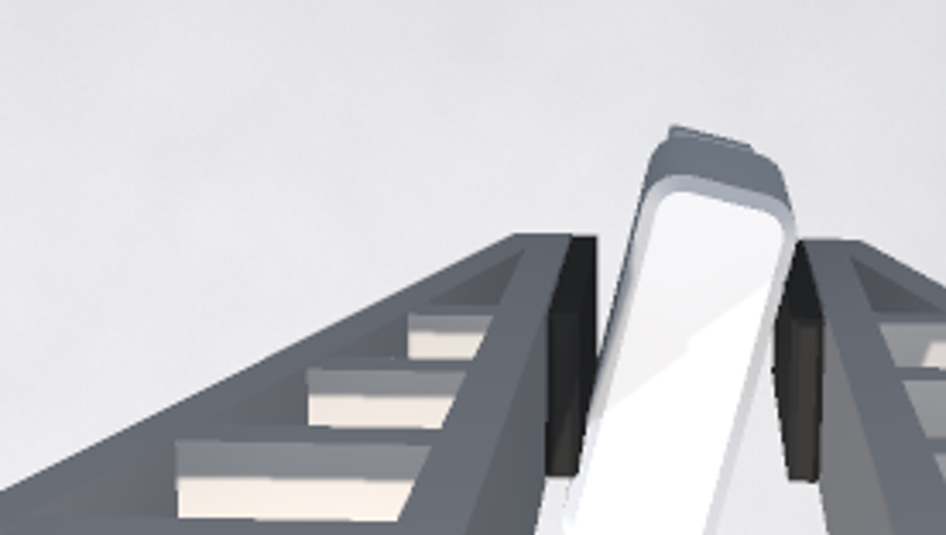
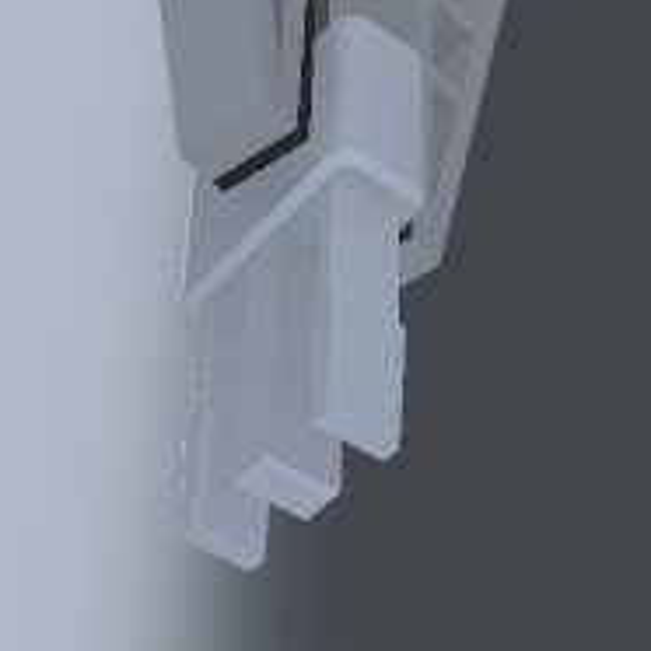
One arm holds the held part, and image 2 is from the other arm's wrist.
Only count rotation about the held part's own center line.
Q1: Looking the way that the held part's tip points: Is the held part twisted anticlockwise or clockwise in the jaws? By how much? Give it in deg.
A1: 14 deg clockwise
